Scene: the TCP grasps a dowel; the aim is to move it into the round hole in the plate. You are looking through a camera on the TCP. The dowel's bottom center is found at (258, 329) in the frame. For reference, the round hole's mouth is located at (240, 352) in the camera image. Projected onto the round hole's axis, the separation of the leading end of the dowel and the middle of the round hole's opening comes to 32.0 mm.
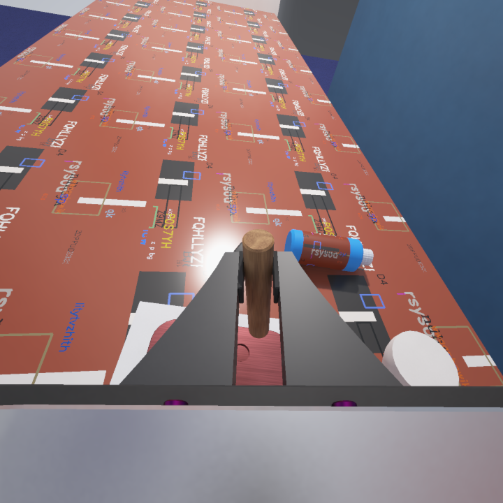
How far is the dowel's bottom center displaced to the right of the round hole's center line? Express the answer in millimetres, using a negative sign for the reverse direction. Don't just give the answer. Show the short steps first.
Bottom at (258, 329), round hole at (240, 352)
Gap along the axis ≈ 32.0 mm
Pushed straight in, it lands at (249, 351)
Its miss has a component of 7.9 px to the right
Scale that way ≈ 1.71 px/mm
Offset = 7.9 / 1.71 = 4.6 mm
Answer: +4.6
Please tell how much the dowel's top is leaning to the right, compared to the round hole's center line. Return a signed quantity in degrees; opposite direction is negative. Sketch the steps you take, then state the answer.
Bottom at (258, 329)
50 mm back along its center line: (258, 268)
If it were straight, that would be at (282, 270)
The difference has a component of 23.7 px to the left
At about 2.76 px/mm, that's 23.7 / 2.76 = 8.6 mm
Its top leans asin(8.6 / 50) = 10° that way, so its bottom points to the right
Answer: -10
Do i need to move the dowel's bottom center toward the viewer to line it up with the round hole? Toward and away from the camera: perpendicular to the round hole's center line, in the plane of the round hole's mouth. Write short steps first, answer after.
Bottom at (258, 329), round hole at (240, 352)
Gap along the axis ≈ 32.0 mm
Pushed straight in, it lands at (249, 351)
Its miss has a component of 3.9 px away from the viewer
Scale that way ≈ 1.68 px/mm
Offset = 3.9 / 1.68 = 2.3 mm
Answer: Yes
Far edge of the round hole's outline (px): (243, 344)
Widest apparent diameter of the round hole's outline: 18 px
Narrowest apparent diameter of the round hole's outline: 18 px
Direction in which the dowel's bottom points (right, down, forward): [0.02, 0.65, 0.76]
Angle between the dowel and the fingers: 90 degrees
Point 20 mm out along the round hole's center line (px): (245, 339)
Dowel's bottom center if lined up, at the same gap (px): (248, 329)
